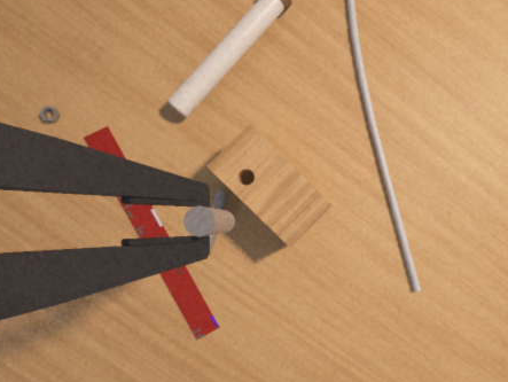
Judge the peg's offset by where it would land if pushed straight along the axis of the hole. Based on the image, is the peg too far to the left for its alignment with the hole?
Yes

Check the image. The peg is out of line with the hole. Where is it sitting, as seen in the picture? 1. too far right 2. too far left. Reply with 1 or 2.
2

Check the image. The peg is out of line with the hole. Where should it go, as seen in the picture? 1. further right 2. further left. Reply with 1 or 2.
1

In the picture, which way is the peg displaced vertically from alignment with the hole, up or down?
Down

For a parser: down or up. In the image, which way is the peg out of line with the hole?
down
